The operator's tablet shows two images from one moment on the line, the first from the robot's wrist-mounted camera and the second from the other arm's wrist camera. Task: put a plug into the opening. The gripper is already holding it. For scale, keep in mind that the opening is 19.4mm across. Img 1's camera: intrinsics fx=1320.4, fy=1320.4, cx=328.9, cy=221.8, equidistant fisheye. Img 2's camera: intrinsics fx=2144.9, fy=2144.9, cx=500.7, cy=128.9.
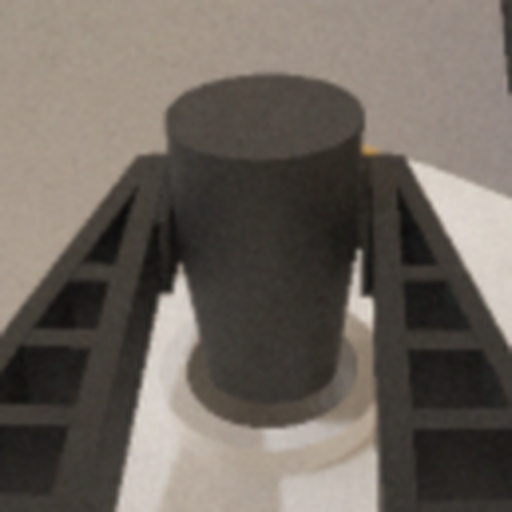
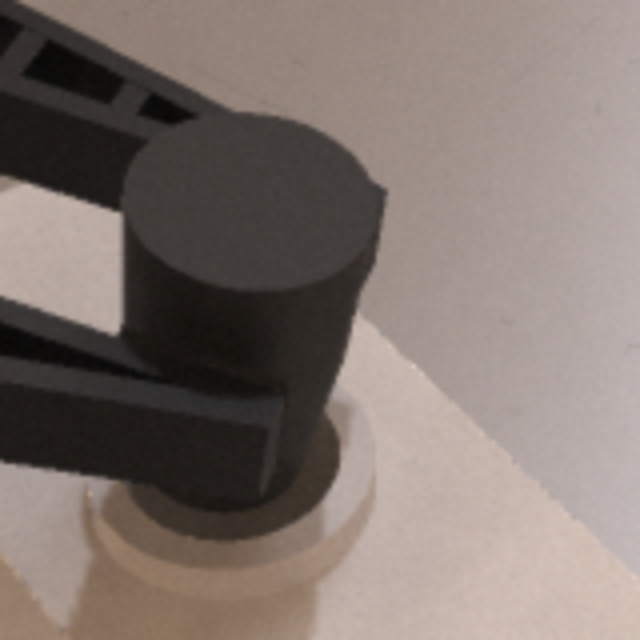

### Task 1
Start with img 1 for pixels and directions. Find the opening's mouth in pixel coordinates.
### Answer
[271, 366]
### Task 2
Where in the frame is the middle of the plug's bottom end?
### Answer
[272, 364]
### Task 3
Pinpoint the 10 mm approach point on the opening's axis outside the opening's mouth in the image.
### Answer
[267, 299]
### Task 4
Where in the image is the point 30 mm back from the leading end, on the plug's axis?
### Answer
[264, 120]
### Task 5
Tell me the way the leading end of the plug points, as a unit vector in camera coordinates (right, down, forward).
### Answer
[0.00, 0.87, 0.50]
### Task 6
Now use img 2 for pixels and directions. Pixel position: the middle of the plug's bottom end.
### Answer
[221, 446]
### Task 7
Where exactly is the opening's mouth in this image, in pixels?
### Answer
[231, 456]
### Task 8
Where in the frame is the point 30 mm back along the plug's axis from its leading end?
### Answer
[251, 204]
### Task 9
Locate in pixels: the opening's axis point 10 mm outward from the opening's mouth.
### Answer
[226, 377]
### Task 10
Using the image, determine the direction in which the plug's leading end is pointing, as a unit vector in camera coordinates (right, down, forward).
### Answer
[-0.16, 0.74, 0.66]
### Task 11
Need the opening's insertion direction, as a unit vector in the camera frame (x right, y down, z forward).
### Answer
[-0.03, 0.78, 0.63]
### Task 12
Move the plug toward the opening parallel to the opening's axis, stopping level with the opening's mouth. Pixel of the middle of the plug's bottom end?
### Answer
[222, 455]
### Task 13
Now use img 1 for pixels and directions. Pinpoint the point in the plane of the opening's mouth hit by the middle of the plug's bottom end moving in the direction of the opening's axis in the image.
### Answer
[272, 371]
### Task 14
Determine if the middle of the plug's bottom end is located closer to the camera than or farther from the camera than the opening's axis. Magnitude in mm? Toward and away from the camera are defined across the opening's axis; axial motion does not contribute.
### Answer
closer, 1 mm
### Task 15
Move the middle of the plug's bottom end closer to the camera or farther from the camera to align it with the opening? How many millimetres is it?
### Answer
farther, 1 mm
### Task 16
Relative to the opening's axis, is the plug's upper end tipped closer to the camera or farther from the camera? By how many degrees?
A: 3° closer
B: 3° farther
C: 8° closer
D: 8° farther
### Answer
D
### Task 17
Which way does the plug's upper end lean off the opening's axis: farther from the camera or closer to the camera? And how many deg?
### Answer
farther, 8°
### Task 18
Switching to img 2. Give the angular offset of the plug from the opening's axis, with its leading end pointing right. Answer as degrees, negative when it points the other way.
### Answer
-7
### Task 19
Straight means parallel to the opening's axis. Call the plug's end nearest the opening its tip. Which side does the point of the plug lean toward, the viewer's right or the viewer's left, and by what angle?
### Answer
The viewer's left, 7°
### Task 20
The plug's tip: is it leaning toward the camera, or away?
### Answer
away
